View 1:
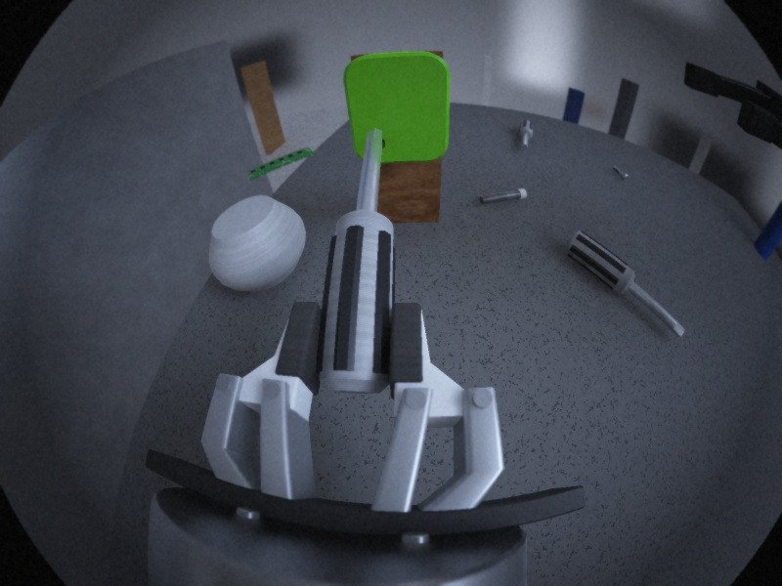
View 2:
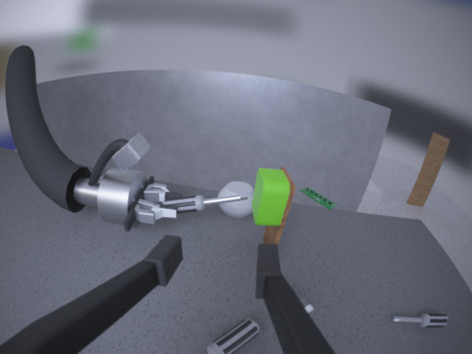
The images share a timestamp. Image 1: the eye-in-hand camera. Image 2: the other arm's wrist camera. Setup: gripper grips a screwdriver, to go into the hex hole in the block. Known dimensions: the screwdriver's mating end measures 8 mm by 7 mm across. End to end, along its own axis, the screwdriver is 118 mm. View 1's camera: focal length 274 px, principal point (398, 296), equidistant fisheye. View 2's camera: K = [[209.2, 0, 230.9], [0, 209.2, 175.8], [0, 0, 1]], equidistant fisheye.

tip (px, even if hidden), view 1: (375, 133)
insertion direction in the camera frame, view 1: [0.02, -0.80, 0.61]
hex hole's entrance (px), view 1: (378, 143)
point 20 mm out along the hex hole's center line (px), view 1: (374, 157)
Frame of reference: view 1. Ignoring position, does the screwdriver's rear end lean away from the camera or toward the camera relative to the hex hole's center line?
away
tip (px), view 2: (247, 196)
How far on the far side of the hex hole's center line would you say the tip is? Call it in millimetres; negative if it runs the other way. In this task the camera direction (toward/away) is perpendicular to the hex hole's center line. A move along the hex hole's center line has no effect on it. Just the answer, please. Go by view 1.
-9.1
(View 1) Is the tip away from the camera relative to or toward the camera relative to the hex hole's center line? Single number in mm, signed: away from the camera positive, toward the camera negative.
-9.1
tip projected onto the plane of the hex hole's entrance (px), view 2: (254, 197)
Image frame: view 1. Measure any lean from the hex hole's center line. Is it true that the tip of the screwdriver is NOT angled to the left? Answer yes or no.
no
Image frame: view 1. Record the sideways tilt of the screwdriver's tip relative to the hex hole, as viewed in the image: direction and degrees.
Left, 4.6°
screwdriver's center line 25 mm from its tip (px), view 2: (229, 199)
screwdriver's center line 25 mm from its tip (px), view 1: (371, 163)
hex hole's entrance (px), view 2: (253, 202)
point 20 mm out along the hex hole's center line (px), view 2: (239, 201)
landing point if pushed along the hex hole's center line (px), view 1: (376, 128)
